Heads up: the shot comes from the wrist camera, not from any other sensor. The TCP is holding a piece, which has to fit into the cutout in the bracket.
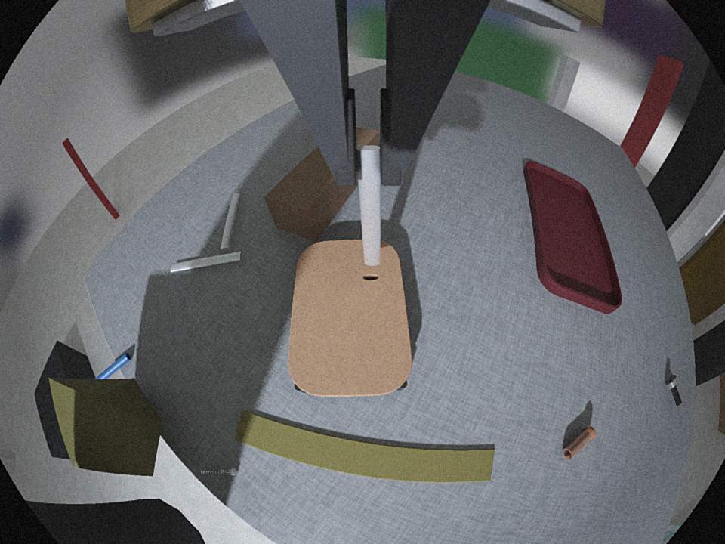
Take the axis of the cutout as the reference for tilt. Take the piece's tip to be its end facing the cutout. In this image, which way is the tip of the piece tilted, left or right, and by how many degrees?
Right, 2 degrees
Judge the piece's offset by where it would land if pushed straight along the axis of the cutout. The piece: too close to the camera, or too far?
Too far
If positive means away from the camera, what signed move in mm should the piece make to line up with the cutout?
-3.2 mm
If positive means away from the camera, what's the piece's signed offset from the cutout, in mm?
+3.2 mm
